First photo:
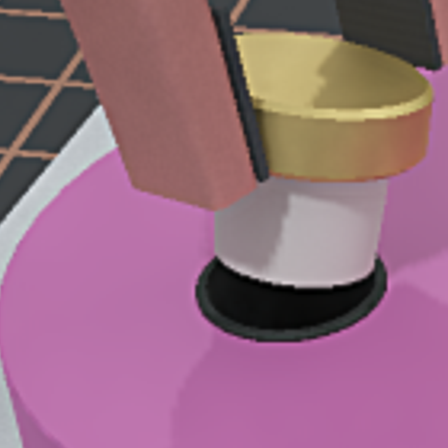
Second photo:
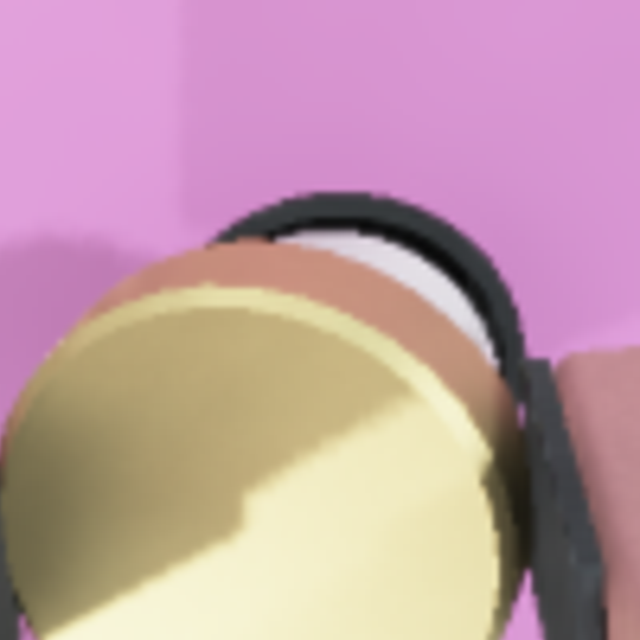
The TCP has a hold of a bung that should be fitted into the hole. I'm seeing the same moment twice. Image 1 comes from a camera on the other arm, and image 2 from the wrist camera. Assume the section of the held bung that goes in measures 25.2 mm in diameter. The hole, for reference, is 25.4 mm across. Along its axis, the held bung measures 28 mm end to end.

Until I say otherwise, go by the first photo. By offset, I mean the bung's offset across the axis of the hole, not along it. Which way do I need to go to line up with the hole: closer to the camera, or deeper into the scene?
Deeper into the scene.
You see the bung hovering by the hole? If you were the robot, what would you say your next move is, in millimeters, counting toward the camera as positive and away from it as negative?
-1.1 mm
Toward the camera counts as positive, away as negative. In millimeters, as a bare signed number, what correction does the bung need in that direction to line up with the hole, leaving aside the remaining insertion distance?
-1.1
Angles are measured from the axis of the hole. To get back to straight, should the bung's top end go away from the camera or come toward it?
Toward
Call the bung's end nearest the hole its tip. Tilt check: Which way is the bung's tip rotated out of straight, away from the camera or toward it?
The tip is rotated 11° toward the camera.
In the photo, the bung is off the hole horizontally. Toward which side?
The right side
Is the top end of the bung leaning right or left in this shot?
Right.
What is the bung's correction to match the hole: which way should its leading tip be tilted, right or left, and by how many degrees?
Right, 12 degrees
